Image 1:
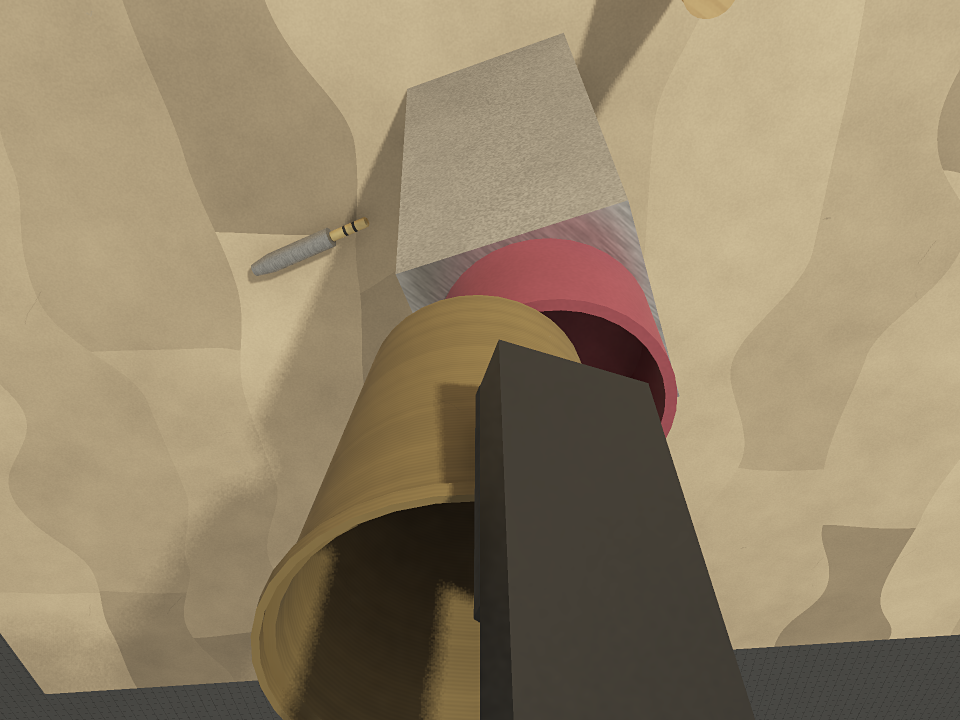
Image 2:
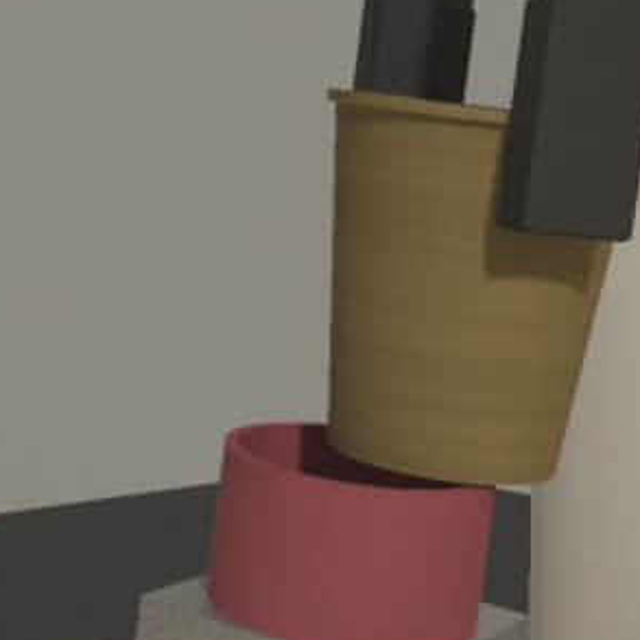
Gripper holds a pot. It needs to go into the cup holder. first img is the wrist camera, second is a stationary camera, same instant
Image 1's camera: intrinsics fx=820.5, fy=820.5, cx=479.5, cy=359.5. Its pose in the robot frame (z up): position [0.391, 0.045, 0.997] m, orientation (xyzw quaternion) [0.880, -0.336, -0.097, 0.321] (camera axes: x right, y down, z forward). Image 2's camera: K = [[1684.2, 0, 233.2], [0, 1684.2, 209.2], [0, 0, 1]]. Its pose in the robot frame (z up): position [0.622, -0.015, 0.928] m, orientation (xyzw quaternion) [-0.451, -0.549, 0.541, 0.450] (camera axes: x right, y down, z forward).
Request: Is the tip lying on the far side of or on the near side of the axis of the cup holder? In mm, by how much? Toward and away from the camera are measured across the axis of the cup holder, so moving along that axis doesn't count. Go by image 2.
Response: far side, 6.9 mm
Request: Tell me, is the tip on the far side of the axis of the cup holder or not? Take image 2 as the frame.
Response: yes
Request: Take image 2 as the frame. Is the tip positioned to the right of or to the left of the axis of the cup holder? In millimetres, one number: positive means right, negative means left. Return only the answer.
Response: +13.5
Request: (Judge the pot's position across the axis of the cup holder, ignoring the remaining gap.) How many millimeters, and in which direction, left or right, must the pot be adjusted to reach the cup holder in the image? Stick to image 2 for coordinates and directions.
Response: 13.5 mm, left
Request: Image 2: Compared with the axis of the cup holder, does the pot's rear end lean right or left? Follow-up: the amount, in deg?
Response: 0 deg
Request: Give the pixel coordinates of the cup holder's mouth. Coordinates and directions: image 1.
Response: (553, 408)
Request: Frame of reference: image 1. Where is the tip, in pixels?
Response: (477, 390)
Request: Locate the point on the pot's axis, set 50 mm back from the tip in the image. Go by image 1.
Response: (476, 598)
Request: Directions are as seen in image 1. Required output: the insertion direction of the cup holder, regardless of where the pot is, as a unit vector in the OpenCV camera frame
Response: [0.00, -0.52, 0.85]
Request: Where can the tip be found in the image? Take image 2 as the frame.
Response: (440, 454)
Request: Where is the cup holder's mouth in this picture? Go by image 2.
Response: (360, 455)
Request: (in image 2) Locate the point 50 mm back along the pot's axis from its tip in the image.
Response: (479, 168)
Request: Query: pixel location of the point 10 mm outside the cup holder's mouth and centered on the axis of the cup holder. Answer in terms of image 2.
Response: (368, 397)
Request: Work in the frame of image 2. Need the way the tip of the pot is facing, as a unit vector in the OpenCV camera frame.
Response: [-0.12, 0.99, 0.08]
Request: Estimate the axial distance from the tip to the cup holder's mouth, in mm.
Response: 0.8 mm
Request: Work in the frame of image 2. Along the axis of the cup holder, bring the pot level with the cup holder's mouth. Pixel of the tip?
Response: (439, 458)
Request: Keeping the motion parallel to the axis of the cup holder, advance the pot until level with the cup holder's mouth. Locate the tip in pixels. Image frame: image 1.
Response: (477, 387)
